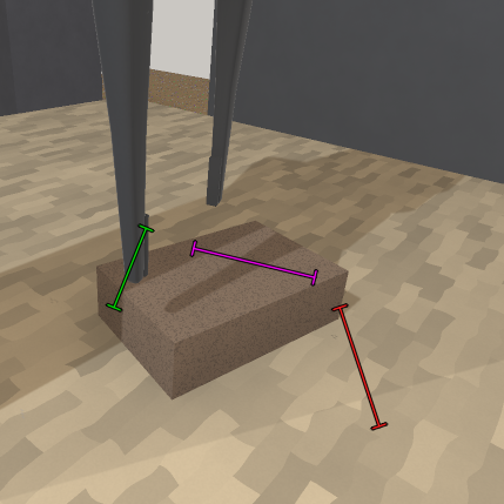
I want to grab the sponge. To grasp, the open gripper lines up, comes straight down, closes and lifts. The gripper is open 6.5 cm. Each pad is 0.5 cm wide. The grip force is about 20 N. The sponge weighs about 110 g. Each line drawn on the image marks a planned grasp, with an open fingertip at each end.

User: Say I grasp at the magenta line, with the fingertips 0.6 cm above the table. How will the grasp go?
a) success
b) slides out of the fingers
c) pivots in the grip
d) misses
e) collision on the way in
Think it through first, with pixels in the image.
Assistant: Open fingertips: (193, 248) and (314, 277)
Way in: clear.
The fingers overlap it by 1.9 cm from their tips.
They meet a corner or a slope.
That's too steep for friction to hold.
Answer: b
